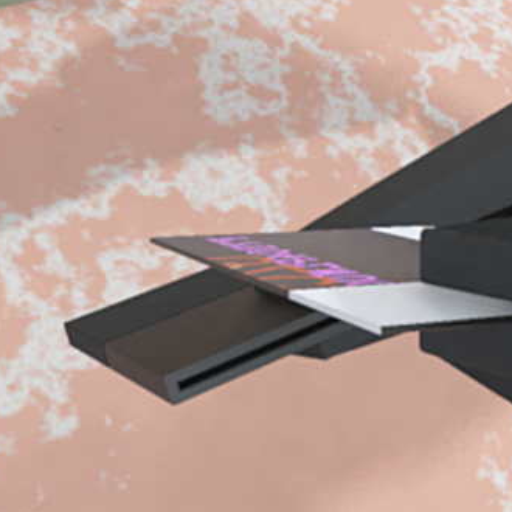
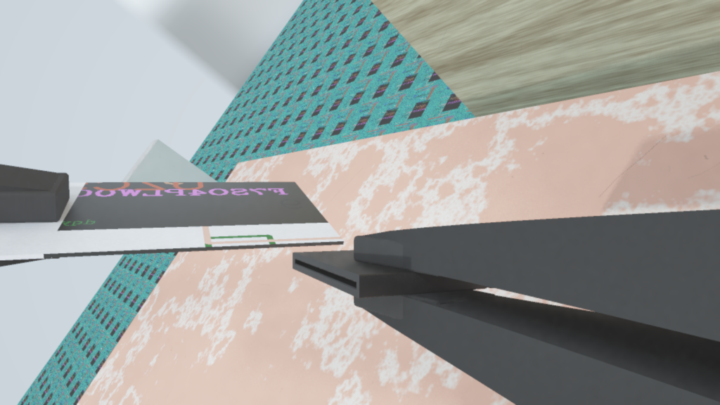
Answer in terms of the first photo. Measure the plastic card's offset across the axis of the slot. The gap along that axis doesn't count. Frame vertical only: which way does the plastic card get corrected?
Toward the bottom
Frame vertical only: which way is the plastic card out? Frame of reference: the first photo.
Toward the top
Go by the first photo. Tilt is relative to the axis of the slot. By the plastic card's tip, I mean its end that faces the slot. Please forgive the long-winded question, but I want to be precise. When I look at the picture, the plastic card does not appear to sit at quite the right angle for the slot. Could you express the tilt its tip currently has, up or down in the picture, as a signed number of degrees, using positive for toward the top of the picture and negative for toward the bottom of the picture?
+2.4°
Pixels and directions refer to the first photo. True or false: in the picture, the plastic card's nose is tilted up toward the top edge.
True
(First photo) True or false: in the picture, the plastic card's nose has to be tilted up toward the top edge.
False
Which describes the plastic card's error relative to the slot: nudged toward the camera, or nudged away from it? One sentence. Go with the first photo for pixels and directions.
It's nudged toward the camera.
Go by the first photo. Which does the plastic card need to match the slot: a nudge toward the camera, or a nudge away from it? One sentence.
It needs a nudge away from the camera.
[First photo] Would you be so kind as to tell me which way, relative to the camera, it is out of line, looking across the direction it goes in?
Toward the camera
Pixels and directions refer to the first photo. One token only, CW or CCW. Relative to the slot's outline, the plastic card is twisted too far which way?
CW
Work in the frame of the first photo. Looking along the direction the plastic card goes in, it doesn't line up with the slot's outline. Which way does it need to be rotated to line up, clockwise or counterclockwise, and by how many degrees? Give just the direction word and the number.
counterclockwise 16.9
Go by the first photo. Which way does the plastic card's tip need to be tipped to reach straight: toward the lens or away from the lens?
Toward the lens, by 2.0°.
